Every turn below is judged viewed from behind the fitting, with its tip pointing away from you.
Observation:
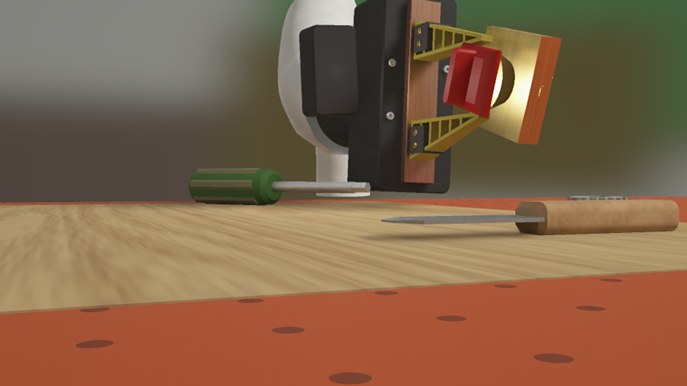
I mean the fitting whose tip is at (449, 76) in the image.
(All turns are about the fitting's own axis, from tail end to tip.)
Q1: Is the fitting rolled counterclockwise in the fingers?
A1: Yes
